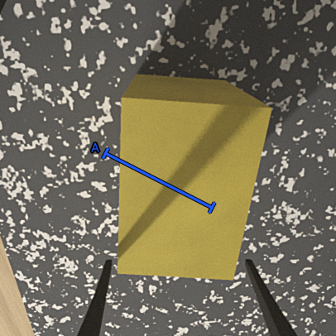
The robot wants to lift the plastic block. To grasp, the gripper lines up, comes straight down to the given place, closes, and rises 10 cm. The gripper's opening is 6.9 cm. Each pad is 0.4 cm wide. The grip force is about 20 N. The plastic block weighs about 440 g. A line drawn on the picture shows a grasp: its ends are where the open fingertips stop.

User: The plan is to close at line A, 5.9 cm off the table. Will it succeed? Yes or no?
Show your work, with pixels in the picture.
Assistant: Open fingertips: [105, 153] and [211, 207]
Way in: a finger hits the plastic block at [223, 242].
Answer: No
